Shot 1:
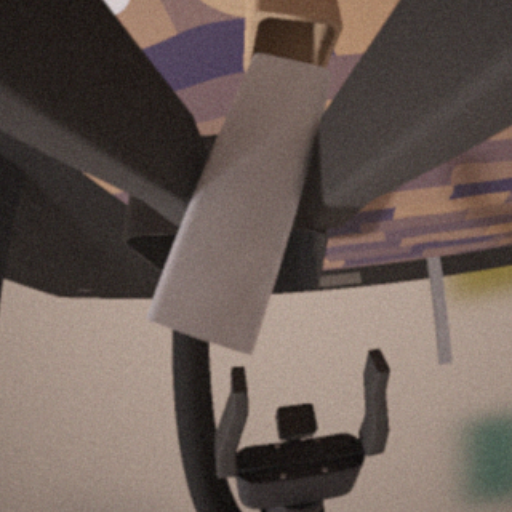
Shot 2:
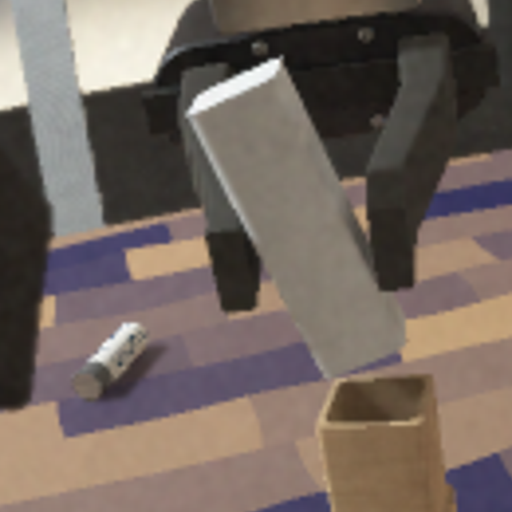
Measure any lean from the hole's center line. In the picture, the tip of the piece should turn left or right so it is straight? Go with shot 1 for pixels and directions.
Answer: left

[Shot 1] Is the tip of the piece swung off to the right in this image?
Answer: Yes.

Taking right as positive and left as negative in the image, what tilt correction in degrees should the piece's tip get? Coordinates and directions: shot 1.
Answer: -17.7°

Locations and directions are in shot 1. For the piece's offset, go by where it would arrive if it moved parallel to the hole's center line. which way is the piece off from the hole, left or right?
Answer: left

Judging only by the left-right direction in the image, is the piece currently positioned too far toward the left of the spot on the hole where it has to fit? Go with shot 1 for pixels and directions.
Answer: Yes

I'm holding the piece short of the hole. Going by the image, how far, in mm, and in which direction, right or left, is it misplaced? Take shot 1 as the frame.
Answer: 1.0 mm, left

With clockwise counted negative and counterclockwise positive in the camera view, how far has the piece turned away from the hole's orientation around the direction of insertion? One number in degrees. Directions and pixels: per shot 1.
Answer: +9.9°
